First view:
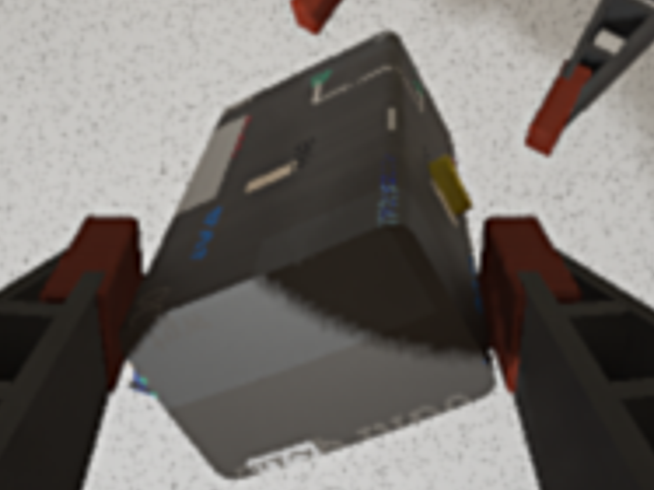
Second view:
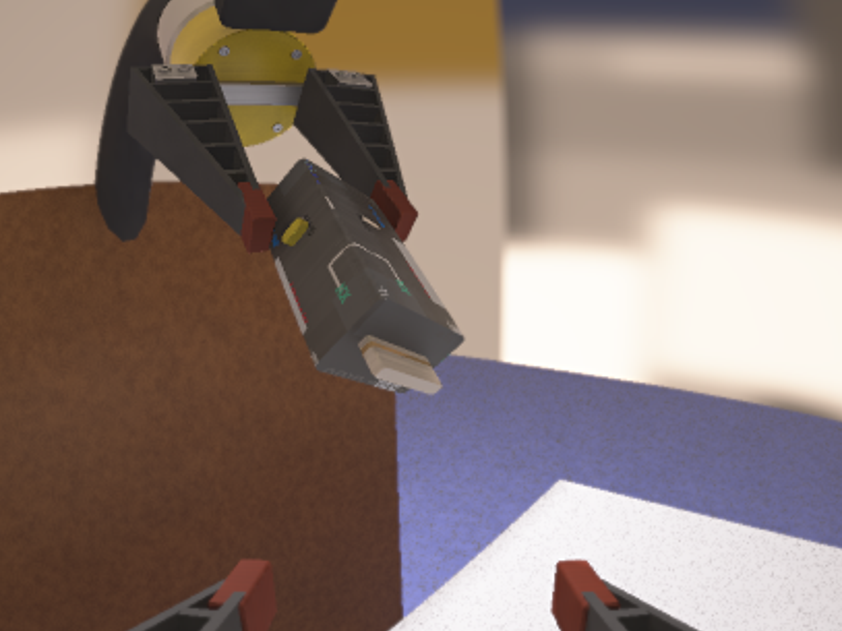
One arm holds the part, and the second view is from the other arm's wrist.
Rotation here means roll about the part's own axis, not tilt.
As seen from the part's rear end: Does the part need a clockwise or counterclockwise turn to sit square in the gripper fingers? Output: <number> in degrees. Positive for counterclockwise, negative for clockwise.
-28
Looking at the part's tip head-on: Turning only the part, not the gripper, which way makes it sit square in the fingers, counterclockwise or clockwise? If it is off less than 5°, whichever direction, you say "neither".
counterclockwise
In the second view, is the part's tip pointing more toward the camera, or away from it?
toward
